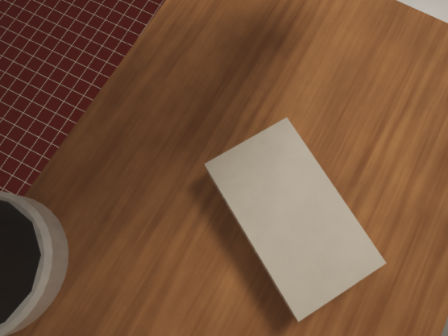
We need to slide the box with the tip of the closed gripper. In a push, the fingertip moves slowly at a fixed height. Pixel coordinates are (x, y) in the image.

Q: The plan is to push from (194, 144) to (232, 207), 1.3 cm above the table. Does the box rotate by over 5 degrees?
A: Yes.
